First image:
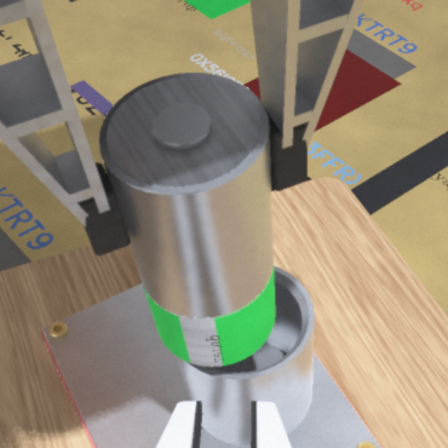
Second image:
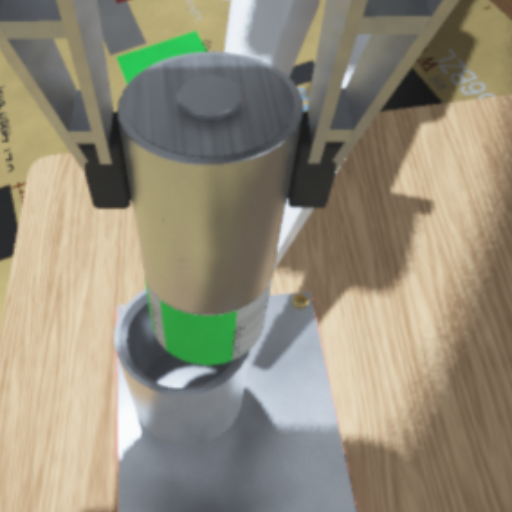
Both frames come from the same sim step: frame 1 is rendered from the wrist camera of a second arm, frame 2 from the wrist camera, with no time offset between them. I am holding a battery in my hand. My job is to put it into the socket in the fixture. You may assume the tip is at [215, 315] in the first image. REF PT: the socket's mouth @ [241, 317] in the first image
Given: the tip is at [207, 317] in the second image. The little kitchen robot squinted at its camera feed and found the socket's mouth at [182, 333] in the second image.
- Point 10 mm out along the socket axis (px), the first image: [237, 294]
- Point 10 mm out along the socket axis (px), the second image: [181, 313]
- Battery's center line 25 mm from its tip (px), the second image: [208, 253]
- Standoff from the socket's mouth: 6 mm
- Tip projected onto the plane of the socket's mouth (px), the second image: [207, 330]
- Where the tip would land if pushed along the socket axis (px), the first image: [218, 329]

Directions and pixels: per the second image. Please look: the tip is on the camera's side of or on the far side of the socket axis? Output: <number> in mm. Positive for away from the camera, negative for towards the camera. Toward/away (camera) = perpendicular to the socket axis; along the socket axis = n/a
1

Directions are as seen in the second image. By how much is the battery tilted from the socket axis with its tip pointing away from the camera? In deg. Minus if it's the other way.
-2

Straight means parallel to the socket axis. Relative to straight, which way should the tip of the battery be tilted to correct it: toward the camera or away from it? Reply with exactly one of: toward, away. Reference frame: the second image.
away

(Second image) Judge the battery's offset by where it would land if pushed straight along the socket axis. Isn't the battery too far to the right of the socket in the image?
Yes
